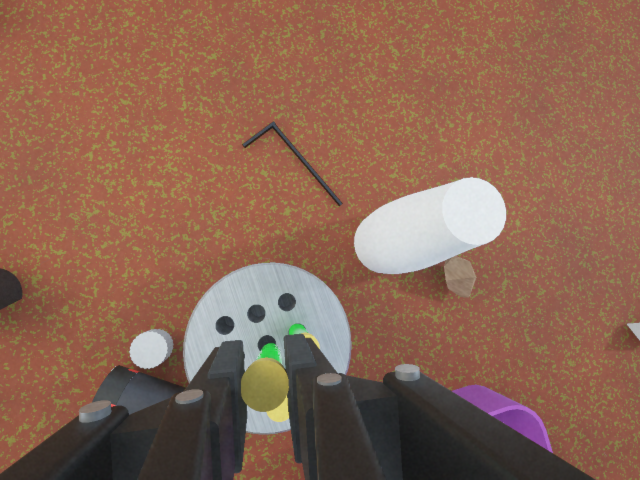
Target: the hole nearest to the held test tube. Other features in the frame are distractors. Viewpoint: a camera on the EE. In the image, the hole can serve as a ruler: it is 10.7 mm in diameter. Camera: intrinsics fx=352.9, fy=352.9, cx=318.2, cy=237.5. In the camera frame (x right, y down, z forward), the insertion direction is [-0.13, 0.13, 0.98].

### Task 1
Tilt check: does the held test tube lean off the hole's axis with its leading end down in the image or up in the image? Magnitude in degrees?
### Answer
6° down
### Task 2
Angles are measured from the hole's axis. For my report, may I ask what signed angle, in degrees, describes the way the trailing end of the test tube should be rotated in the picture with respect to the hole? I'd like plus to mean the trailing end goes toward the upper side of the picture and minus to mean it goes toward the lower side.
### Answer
-6°
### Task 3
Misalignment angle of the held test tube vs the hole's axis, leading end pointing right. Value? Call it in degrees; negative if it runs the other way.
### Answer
1
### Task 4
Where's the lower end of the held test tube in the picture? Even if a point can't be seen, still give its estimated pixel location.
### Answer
[270, 353]
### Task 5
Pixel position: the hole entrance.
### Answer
[266, 344]
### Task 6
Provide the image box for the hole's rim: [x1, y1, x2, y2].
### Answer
[257, 335, 276, 354]
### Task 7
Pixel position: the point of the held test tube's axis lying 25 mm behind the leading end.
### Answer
[269, 358]
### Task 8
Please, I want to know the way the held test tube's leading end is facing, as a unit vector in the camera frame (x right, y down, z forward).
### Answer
[-0.12, 0.23, 0.97]
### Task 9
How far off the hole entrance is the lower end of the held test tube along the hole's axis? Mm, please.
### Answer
Unclear from nearly end-on: roughly 16 to 38 mm. A look from the side would settle it.
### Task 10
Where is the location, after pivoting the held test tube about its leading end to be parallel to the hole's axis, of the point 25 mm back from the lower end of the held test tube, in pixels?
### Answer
[270, 364]
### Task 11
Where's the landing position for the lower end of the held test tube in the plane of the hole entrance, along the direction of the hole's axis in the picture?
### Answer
[270, 344]
